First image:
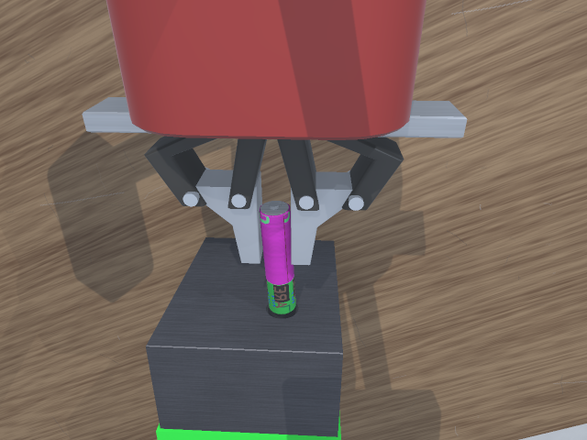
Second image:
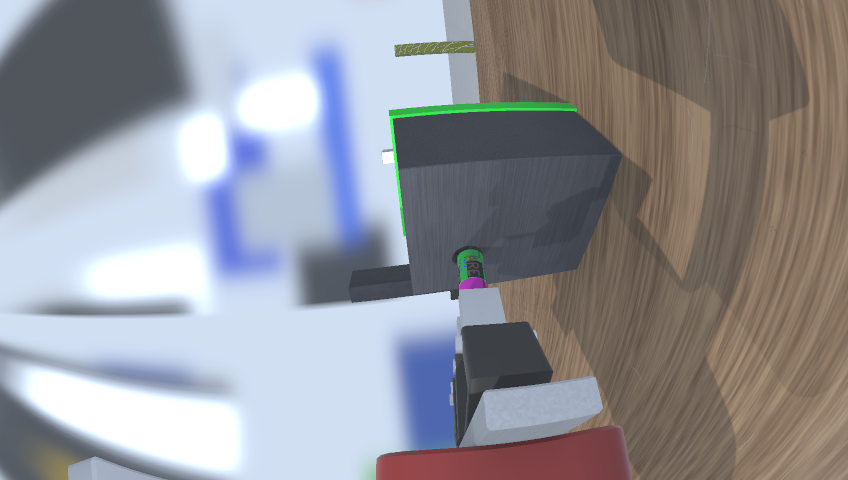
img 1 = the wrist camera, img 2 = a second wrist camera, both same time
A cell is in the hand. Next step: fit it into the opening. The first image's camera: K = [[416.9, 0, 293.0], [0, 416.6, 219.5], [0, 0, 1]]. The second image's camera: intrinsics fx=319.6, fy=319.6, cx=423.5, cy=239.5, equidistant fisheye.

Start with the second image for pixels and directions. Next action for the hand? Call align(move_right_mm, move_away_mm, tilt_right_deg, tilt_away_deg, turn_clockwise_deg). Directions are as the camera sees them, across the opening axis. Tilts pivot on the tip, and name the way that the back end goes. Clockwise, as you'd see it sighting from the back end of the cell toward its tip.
align(-1.0, -0.3, 8, 4, 0)
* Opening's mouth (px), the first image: (282, 308)
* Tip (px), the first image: (282, 305)
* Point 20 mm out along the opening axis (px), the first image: (281, 263)
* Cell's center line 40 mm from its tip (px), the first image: (275, 217)
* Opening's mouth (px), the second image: (467, 256)
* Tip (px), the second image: (470, 257)
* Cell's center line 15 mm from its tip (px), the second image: (473, 286)
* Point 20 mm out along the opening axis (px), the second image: (478, 296)
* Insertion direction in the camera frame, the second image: [-0.13, -0.71, 0.70]
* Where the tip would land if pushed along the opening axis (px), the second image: (469, 256)
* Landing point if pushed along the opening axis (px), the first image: (282, 306)
